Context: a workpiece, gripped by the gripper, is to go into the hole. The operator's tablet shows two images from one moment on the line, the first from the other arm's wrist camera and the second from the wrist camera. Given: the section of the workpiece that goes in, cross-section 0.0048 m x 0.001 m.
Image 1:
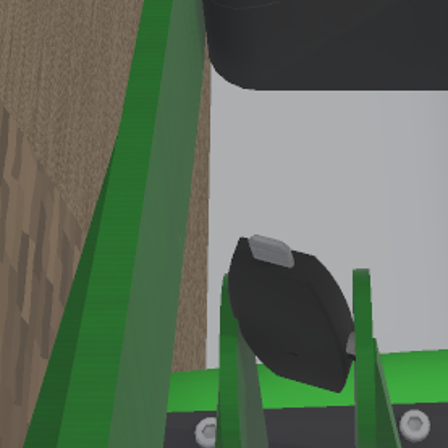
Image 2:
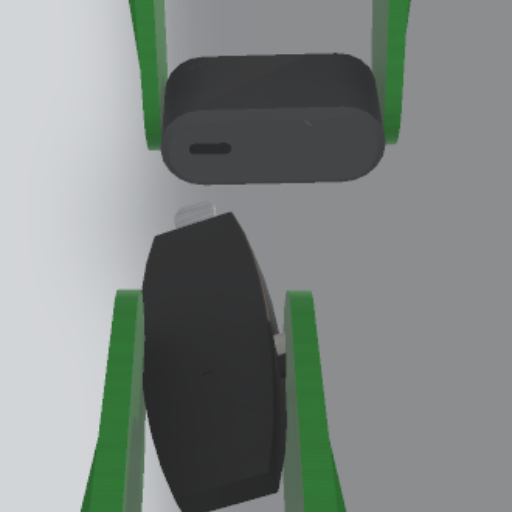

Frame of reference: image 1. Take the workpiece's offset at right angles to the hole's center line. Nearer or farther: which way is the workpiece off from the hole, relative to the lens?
Nearer

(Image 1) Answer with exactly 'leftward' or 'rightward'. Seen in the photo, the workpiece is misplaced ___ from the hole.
leftward

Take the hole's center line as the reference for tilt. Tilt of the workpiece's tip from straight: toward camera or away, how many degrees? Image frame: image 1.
Toward, 6°

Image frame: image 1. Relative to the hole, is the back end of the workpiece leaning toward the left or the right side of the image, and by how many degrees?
Toward the right side, 6 degrees

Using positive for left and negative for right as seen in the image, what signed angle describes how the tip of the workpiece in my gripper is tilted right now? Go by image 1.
6°

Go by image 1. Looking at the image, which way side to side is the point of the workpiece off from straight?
Left
